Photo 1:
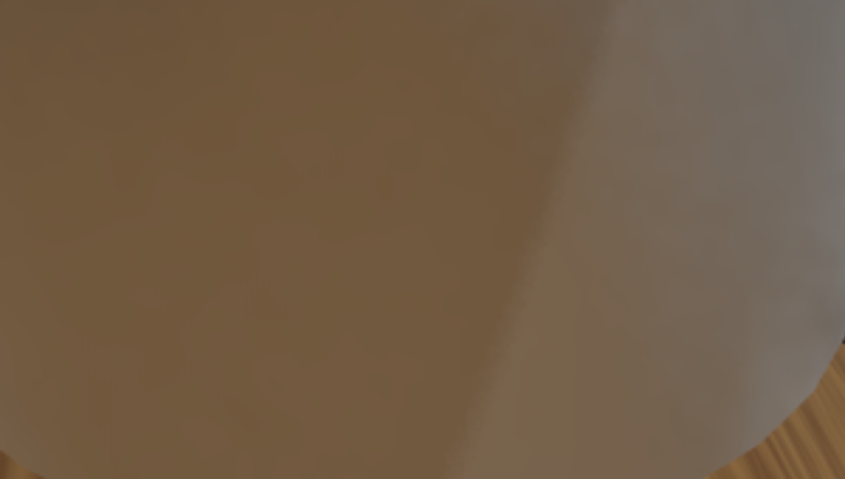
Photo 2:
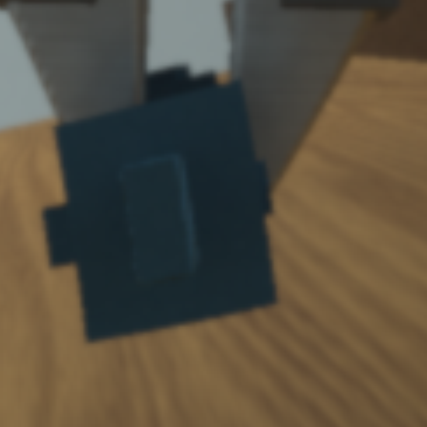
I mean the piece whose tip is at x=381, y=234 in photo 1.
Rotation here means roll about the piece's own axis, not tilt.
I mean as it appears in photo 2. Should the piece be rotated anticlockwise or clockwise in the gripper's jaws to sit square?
clockwise
